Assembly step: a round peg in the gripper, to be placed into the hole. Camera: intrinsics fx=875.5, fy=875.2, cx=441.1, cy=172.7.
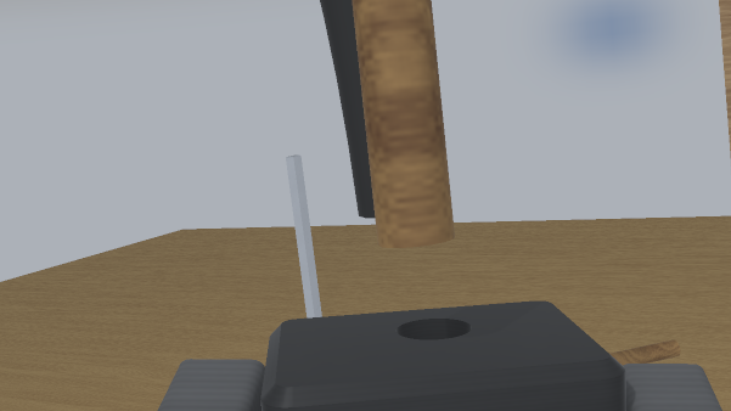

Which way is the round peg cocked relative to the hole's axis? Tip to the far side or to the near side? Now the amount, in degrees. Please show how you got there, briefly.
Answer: If it were straight, the round peg would be seen about 80° from end-on
It's seen about 81° from end-on
Its rear end leans 81 - 80 = 1° to the far side, so its tip points to the near side
=> near side, 1°

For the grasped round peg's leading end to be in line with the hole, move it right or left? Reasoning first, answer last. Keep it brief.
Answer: Tip at [416, 240], hole at [434, 328]
Gap along the axis ≈ 12.4 mm
Pushed straight in, it lands at [420, 350]
Its miss has a component of 13.9 px left
Scale that way ≈ 8.65 px/mm
Offset = 13.9 / 8.65 = 1.6 mm
=> right

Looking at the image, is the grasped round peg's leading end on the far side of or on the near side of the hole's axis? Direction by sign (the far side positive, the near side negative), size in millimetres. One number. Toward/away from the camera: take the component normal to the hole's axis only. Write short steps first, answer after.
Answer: Tip at [416, 240], hole at [434, 328]
Gap along the axis ≈ 12.4 mm
Pushed straight in, it lands at [420, 350]
Its miss has a component of 21.3 px to the near side
Scale that way ≈ 2.52 px/mm
Offset = 21.3 / 2.52 = 8.5 mm
=> -8.5

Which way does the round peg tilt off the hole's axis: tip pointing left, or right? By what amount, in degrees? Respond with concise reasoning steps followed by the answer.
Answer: Tip at [416, 240]
20 mm back along its center line: [397, 57]
If it were straight, that would be at [409, 56]
The difference has a component of 11.6 px left
At about 9.33 px/mm, that's 11.6 / 9.33 = 1.2 mm
Its rear end leans asin(1.2 / 20) = 3° that way, so its tip points right
=> right, 3°
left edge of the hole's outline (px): [396, 330]
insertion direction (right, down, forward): [0.04, 0.99, 0.10]
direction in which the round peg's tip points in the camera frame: [0.10, 0.99, 0.08]
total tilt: 4°
